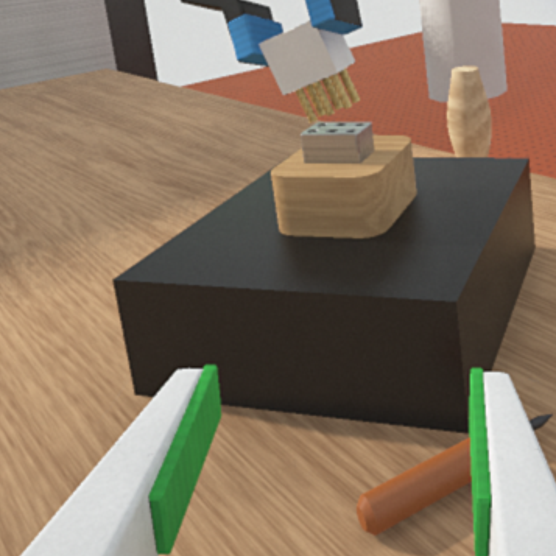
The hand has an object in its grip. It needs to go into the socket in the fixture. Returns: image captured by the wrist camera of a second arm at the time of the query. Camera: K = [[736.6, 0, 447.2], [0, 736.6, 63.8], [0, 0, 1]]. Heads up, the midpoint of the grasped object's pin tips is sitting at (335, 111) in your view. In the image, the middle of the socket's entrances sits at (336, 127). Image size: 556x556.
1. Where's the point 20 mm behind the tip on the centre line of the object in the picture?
(313, 64)

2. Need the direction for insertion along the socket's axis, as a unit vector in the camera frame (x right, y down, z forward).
[0.09, 0.98, 0.20]

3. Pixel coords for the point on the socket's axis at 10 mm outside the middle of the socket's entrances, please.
(333, 102)

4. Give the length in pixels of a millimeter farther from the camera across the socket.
0.7

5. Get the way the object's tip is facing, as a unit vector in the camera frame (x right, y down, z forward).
[0.41, 0.91, 0.11]

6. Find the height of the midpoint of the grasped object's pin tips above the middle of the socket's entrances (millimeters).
6.2

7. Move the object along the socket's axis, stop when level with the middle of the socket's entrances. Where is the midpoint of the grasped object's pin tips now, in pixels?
(337, 126)

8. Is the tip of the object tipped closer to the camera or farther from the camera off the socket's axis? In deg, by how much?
8° closer

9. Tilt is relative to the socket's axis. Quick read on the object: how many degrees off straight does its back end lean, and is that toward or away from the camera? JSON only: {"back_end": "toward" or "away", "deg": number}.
{"back_end": "away", "deg": 8}

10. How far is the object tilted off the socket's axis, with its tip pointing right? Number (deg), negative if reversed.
18

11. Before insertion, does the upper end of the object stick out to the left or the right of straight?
left

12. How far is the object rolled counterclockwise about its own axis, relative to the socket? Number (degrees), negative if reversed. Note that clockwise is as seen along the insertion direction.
0

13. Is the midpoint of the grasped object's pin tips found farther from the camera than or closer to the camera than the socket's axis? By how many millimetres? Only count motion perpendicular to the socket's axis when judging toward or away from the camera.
Unclear from this view: probably between 1.0 mm closer and 9.0 mm farther. A closer look or another angle would help.

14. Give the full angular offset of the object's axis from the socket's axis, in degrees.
19
